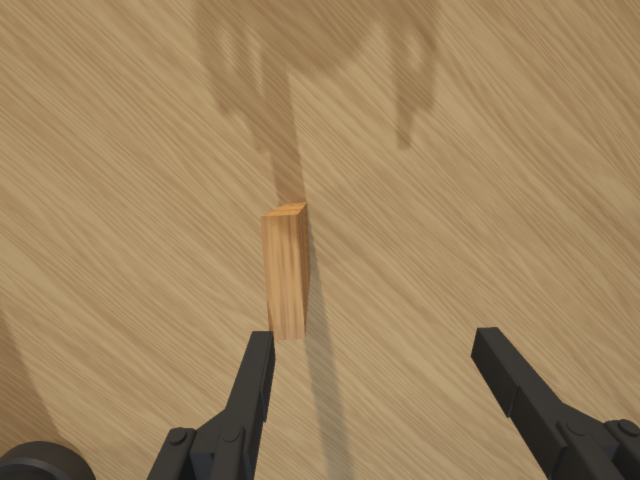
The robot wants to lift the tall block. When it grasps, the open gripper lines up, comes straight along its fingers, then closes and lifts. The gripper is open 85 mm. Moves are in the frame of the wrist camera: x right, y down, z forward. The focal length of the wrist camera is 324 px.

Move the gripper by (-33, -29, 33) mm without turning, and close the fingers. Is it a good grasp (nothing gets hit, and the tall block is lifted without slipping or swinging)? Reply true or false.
true

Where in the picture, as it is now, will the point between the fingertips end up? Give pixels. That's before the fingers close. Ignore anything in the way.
(300, 269)
